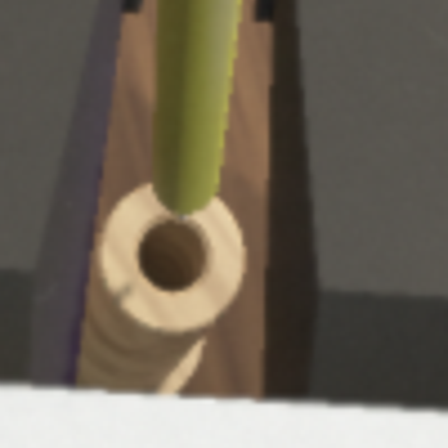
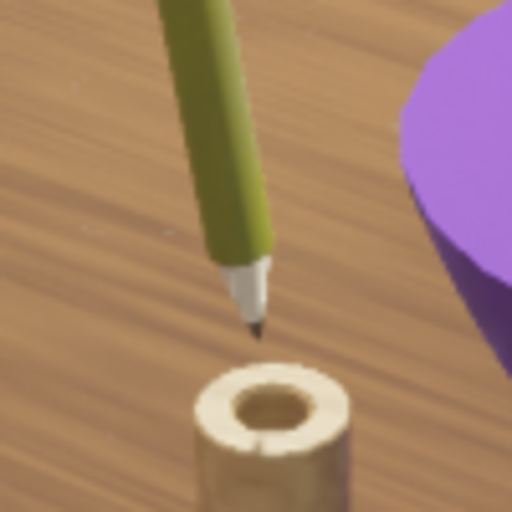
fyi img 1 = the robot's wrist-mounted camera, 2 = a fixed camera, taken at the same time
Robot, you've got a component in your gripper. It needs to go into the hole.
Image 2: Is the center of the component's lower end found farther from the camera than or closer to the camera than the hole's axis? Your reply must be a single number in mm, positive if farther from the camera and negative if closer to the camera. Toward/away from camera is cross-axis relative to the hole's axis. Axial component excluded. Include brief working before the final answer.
Image 2: bottom at (258, 338), hole at (272, 407)
Image 1: bottom at (182, 217), hole at (172, 254)
Let g be the gap along the axis, d the offset away from image 2's camera, and s the offset to the right in image 2
s ≈ -1.6 mm
In image 2 it looks 7.6 mm out along the axis: 0.81 g + 0.59 d = 7.6
In image 1 it looks 3.9 mm out along the axis: 0.3 g + 0.95 d - 0.07 s = 3.9
Solving: g = 8.4 mm, d = 1.3 mm
Answer: 1.3
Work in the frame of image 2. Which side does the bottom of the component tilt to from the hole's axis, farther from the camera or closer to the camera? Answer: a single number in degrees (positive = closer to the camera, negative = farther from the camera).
-5
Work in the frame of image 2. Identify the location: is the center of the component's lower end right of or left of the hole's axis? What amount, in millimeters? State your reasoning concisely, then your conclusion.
Bottom at (258, 338), hole at (272, 407)
Gap along the axis ≈ 8.5 mm
Pushed straight in, it lands at (258, 401)
Its miss has a component of 14.0 px left
Scale that way ≈ 9.05 px/mm
Offset = 14.0 / 9.05 = 1.5 mm
Answer: 1.5 mm left
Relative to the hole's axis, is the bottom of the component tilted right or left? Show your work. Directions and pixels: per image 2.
Bottom at (258, 338)
30 mm back along its center line: (215, 117)
If it were straight, that would be at (255, 100)
The difference has a component of 40.2 px left
At about 9.65 px/mm, that's 40.2 / 9.65 = 4.2 mm
Its top leans asin(4.2 / 30) = 8° that way, so its bottom points right
Answer: right
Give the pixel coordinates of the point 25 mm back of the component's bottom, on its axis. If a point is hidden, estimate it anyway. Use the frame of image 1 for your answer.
(188, 142)
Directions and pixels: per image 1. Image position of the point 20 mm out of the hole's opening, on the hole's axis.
(205, 205)
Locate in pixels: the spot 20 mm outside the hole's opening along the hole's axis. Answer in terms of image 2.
(271, 256)
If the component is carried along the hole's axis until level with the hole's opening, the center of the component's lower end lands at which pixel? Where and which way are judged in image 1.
(169, 237)
